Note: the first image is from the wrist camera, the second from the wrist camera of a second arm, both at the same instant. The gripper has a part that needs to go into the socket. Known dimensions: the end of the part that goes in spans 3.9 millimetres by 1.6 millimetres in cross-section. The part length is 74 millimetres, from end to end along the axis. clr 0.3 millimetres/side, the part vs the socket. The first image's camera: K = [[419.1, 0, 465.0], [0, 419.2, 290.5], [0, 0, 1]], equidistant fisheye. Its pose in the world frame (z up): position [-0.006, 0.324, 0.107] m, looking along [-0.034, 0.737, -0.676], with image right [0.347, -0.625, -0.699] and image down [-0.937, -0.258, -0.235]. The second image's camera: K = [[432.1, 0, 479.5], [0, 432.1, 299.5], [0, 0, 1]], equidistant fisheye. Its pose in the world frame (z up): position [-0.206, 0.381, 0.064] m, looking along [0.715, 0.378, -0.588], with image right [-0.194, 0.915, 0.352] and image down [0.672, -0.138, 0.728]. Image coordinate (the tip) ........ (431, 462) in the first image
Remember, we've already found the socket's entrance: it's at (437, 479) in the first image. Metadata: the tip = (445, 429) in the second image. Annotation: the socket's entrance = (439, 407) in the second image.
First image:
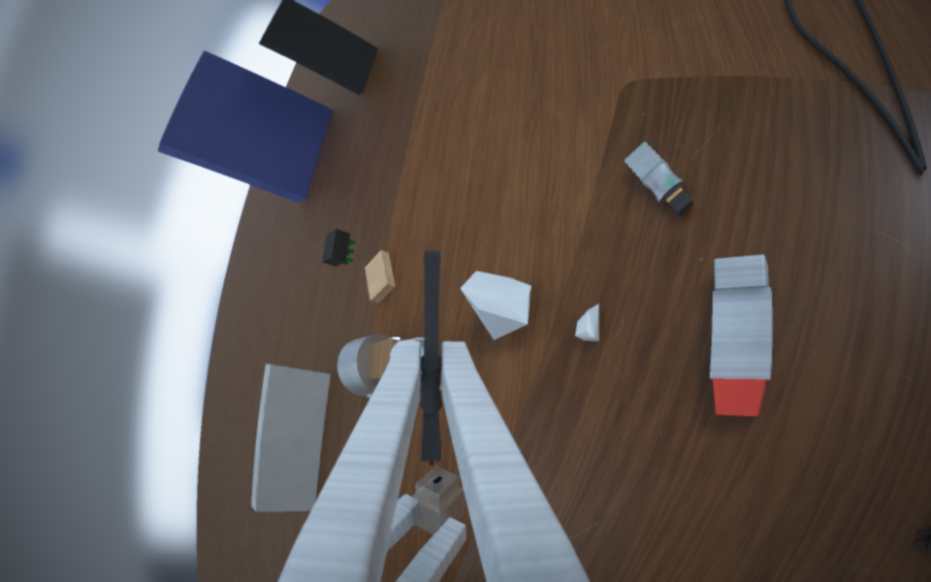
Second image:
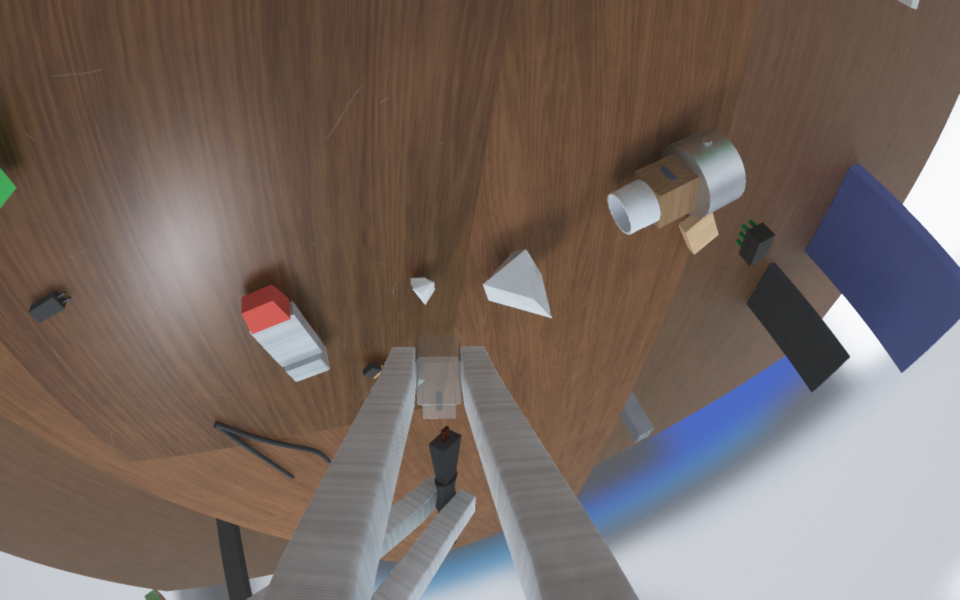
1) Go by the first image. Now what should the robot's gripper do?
Twist the part 37° clockwise, as seen from its rear end. Shift the part 2.1 mm right. Then guide it straight in.
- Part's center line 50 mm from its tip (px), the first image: (431, 332)
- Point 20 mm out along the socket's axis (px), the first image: (437, 437)
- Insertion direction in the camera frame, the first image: [-0.03, 0.95, 0.31]
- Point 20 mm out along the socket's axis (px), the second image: (440, 450)
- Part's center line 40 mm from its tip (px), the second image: (446, 500)
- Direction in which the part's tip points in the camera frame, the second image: [0.04, -0.91, -0.42]
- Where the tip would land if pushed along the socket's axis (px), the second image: (444, 409)
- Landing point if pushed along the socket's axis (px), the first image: (431, 479)
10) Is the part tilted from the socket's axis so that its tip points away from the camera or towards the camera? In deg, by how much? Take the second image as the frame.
Towards, 1°
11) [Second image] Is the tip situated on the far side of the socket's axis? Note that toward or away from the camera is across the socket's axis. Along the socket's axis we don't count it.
No
